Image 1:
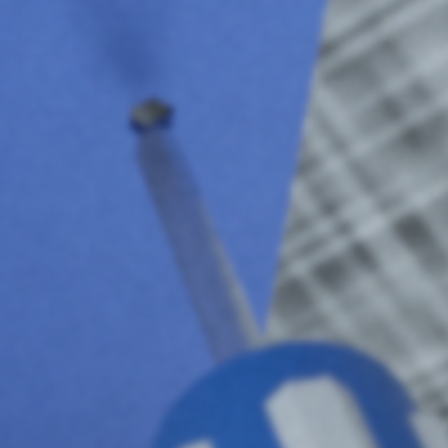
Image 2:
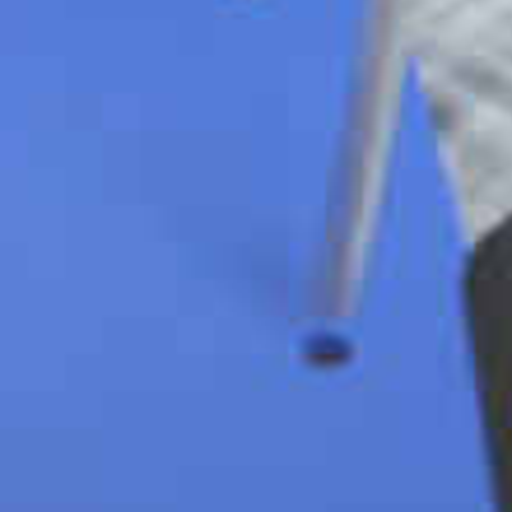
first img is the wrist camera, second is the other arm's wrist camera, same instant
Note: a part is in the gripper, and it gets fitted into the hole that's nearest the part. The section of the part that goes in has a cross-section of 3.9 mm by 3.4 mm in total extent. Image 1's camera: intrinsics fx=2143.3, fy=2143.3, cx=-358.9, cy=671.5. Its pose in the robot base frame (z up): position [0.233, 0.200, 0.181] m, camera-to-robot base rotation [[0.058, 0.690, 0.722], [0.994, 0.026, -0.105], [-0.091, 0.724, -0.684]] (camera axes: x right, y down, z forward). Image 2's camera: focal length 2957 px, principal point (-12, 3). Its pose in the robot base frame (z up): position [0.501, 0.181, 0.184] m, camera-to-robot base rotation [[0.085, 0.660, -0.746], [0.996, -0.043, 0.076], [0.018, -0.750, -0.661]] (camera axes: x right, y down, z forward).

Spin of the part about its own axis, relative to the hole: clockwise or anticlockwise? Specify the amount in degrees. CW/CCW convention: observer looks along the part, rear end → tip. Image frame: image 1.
Can't tell exactly from this view: probably between 14 degrees clockwise and 14 degrees anticlockwise. I'd look again from closer, or from another side.
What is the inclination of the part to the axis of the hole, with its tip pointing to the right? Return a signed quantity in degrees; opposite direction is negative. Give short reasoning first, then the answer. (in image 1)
Tip at (154, 145)
30 mm back along its center line: (219, 304)
If it were straight, that would be at (181, 351)
The difference has a component of 43.8 px to the right
At about 12.94 px/mm, that's 43.8 / 12.94 = 3.4 mm
Its rear end leans asin(3.4 / 30) = 7° that way, so its tip points to the left
Final answer: -7
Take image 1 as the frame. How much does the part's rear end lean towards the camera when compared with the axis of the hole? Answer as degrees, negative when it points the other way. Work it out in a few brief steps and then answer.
Tip at (154, 145)
30 mm back along its center line: (219, 304)
If it were straight, that would be at (181, 351)
The difference has a component of 36.7 px nearer to the camera
At about 9.89 px/mm, that's 36.7 / 9.89 = 3.7 mm
Its rear end leans asin(3.7 / 30) = 7° that way, so its tip points further from the camera
Final answer: 7
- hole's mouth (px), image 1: (151, 118)
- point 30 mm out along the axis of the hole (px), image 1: (177, 317)
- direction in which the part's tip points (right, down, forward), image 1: [0.02, -0.62, 0.79]
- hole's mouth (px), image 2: (326, 350)
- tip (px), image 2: (330, 309)
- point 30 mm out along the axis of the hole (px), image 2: (364, 78)
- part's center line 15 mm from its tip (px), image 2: (360, 156)
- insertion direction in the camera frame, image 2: [-0.02, 0.75, 0.66]
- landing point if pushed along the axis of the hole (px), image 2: (325, 348)
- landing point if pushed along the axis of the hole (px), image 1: (151, 116)
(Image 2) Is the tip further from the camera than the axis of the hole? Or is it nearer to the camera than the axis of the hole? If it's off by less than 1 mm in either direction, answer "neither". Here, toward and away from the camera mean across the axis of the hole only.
neither
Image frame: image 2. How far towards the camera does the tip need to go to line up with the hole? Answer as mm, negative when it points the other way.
0.2
